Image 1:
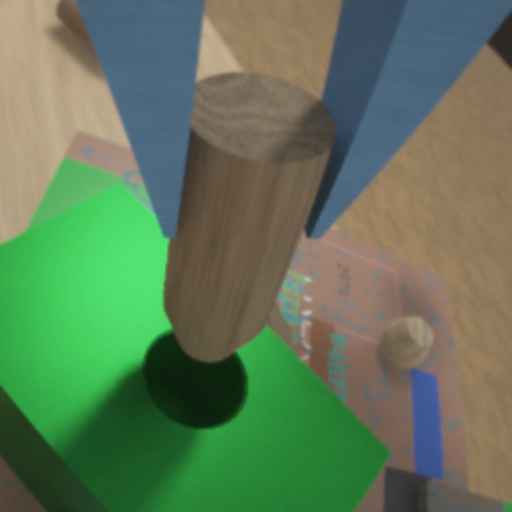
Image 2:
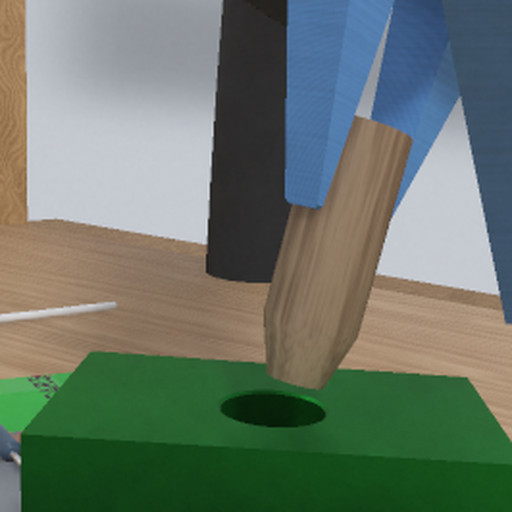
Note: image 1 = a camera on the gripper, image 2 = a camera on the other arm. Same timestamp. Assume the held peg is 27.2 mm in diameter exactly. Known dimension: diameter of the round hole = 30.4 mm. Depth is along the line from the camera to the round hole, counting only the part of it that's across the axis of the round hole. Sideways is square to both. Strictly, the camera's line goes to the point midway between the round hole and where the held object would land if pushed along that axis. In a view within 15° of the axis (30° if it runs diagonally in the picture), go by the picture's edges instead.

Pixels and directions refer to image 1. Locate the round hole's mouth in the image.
(197, 375)
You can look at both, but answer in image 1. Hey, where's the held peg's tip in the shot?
(207, 335)
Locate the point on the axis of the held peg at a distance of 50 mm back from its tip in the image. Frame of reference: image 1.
(240, 203)
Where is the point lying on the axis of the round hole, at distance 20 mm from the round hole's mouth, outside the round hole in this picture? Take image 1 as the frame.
(225, 342)
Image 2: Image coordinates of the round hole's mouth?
(273, 407)
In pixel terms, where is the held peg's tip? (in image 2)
(295, 380)
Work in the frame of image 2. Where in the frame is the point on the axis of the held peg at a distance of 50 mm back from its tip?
(343, 206)
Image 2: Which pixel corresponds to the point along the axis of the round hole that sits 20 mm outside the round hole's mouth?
(278, 340)
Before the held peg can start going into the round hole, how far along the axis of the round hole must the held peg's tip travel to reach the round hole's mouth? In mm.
10.1 mm
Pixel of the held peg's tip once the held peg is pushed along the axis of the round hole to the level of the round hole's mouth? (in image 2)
(292, 414)
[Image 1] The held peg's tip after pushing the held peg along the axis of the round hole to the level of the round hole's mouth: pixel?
(194, 352)
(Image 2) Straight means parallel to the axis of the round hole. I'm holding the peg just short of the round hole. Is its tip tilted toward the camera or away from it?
Toward the camera.
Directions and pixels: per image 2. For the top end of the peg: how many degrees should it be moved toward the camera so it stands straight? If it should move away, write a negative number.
+9°
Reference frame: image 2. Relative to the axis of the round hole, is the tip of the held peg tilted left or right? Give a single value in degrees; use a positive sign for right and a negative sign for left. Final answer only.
-11
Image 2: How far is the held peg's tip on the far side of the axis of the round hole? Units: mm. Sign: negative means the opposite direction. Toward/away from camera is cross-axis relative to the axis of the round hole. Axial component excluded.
-4.8
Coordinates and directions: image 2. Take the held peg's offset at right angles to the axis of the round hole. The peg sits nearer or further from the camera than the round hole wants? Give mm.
Nearer, 4.8 mm.
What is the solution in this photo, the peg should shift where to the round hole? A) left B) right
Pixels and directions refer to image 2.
A
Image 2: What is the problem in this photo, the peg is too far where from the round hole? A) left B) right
B
